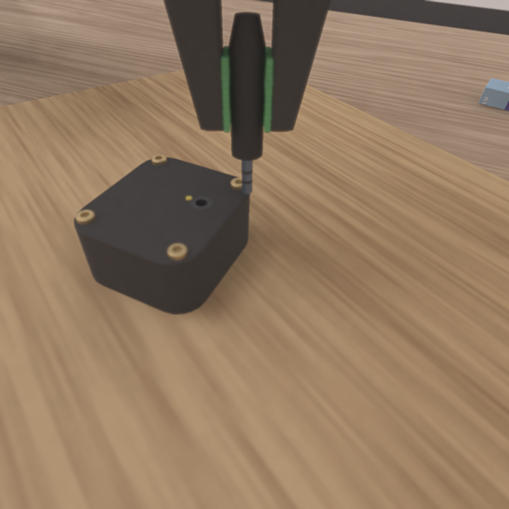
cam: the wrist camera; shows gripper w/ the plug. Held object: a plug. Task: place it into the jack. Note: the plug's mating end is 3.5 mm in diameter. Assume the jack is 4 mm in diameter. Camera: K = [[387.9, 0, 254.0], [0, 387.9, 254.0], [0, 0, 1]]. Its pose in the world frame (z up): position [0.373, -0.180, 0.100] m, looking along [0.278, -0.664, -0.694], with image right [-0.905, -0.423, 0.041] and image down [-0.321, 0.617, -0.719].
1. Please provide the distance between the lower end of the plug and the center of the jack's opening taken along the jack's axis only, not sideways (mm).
2

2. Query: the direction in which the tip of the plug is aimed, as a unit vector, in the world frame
[-0.05, 0.04, -1.00]

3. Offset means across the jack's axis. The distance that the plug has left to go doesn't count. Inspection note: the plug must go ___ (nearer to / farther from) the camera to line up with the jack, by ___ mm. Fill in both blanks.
Nearer to, 3 mm

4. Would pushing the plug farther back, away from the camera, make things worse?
Yes

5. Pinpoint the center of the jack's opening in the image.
(201, 202)

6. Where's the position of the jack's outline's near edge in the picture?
(201, 206)

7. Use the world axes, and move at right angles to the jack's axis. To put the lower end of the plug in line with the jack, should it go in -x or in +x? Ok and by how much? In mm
12 mm +x

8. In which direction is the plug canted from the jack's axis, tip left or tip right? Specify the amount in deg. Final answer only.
1 degree right

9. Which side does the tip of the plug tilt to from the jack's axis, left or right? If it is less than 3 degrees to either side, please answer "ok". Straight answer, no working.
ok

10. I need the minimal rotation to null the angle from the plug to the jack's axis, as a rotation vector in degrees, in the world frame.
[-2, -3, 0]

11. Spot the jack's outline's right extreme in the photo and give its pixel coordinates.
(207, 202)

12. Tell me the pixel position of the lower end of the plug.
(247, 192)

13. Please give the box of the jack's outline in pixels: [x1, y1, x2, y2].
[195, 199, 207, 206]

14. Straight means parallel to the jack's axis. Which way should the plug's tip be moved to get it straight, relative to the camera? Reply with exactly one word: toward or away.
away

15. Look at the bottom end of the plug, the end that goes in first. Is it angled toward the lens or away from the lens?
toward
